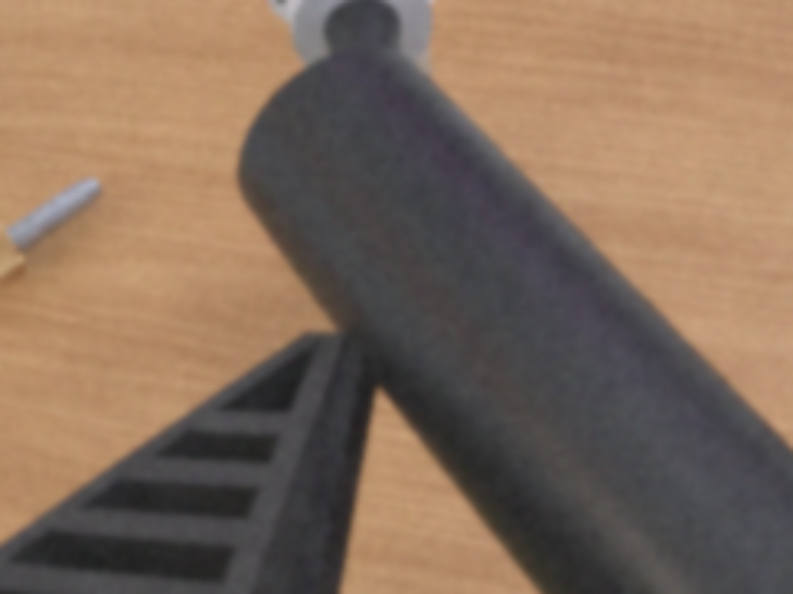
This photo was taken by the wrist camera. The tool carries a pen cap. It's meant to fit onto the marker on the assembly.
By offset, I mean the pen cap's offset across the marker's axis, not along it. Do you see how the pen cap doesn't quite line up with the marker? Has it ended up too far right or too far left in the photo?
It's ended up too far left.
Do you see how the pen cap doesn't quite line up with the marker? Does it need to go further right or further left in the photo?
It needs to go further right.
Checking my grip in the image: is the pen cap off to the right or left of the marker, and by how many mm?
Left, 4 mm
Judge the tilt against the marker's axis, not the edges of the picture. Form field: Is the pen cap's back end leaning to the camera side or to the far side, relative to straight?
The back end leans 5° to the far side.
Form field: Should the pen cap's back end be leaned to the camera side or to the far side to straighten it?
The back end should be leaned 5° to the camera side.
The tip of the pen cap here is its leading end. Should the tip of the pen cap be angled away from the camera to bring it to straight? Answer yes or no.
yes
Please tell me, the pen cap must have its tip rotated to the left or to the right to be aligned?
To the right.
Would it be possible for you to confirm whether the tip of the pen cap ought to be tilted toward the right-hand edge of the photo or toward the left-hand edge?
It ought to be tilted toward the right-hand edge.
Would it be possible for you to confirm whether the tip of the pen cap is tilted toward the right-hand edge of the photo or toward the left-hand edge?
It is tilted toward the left-hand edge.
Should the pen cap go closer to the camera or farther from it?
Closer
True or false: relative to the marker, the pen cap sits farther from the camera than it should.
True
